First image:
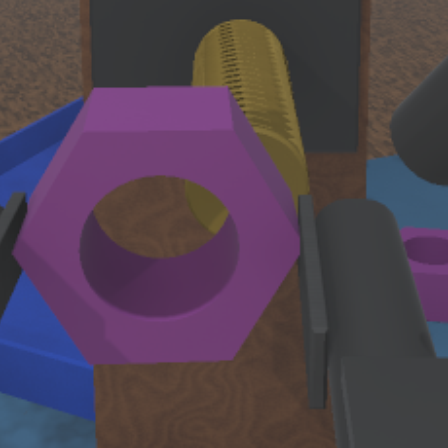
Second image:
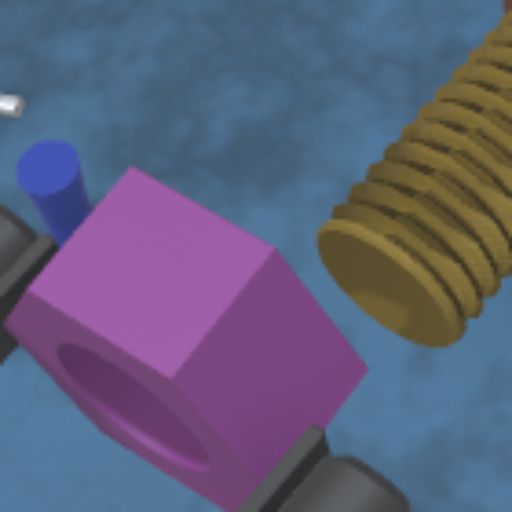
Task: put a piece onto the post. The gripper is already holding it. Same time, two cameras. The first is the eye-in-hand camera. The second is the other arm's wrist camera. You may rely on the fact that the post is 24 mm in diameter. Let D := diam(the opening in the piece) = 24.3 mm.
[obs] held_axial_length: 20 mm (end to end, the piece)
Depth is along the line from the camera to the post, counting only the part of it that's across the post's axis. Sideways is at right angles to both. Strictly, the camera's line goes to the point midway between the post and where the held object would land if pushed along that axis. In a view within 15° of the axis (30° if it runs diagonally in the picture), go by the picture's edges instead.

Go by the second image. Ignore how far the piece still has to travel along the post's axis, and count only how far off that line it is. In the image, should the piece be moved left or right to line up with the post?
Right
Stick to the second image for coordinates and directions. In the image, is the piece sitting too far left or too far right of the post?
Left
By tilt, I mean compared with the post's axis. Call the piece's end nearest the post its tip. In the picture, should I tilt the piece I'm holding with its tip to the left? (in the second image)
No
